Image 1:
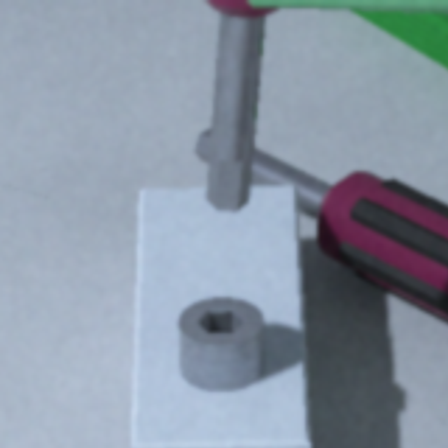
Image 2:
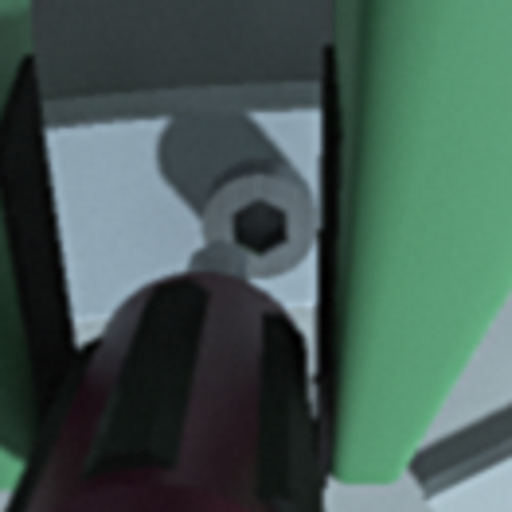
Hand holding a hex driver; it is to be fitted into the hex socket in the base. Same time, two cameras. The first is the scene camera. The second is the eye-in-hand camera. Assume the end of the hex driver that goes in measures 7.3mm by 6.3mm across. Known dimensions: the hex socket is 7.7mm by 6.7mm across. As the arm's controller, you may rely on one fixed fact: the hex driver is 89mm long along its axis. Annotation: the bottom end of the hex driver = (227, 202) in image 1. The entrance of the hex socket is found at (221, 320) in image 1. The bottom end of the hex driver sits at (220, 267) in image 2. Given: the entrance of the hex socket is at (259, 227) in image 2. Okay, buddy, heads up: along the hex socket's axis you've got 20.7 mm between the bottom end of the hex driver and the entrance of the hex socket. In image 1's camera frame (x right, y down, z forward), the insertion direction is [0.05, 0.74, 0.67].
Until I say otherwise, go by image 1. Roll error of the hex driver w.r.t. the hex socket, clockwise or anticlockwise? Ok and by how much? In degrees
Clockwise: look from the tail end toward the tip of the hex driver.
3° clockwise
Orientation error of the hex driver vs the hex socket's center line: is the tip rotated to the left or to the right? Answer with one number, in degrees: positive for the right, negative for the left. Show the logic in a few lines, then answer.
Tip at (227, 202)
30 mm back along its center line: (240, 39)
If it were straight, that would be at (224, 38)
The difference has a component of 16.4 px to the right
At about 6.34 px/mm, that's 16.4 / 6.34 = 2.6 mm
Its tail end leans asin(2.6 / 30) = 5° that way, so its tip points to the left
So: -5
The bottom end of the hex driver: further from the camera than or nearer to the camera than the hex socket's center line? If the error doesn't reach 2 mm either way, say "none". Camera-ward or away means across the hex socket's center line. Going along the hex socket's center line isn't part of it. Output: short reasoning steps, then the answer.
Image 1: tip at (227, 202), hex socket at (221, 320)
Image 2: tip at (220, 267), hex socket at (259, 227)
Let g be the gap along the axis, d the offset away from image 1's camera, and s the offset to the right in image 1
s ≈ 1.4 mm
In image 1 it looks 19.3 mm out along the axis: 0.83 g + 0.56 d = 19.3
In image 2 it looks -4.1 mm across the axis (right is positive): -0.99 d - 0.11 s = -4.1
Solving: g = 20.6 mm, d = 4.0 mm
So: Further
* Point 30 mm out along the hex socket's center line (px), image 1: (217, 166)
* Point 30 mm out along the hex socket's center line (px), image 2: (254, 303)
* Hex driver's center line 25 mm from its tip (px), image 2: (209, 325)
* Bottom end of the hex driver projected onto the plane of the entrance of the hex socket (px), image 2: (227, 219)
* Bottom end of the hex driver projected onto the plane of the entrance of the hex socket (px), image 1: (229, 307)
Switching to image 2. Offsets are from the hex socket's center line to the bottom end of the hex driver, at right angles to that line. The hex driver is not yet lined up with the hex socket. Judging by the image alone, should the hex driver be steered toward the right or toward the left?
Toward the right
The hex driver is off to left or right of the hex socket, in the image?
Left
